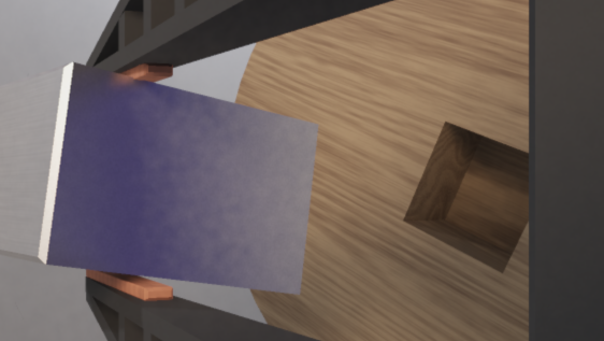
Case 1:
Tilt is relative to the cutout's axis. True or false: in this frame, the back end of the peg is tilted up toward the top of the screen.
True
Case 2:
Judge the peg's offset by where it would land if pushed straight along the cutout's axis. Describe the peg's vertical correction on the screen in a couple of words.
Move it up
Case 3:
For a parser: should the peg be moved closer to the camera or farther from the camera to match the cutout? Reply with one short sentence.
It should be moved farther from the camera.
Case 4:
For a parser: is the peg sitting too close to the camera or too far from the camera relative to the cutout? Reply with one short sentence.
It is too close to the camera.
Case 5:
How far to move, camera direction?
7.1 mm away from the camera.
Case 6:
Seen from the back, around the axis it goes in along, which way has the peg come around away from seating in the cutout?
Counterclockwise
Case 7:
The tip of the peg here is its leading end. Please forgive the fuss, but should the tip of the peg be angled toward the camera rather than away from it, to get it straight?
No
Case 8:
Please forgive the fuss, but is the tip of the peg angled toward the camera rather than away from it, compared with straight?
Yes
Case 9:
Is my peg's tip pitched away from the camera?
No.
